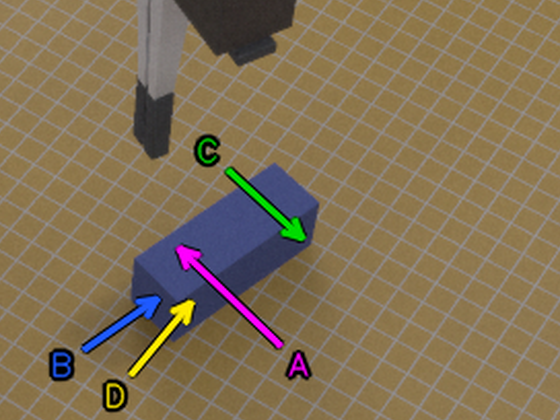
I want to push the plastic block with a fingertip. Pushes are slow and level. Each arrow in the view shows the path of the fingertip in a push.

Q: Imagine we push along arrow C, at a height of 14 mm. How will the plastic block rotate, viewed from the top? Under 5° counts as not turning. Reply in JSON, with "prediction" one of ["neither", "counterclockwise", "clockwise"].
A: {"prediction": "clockwise"}
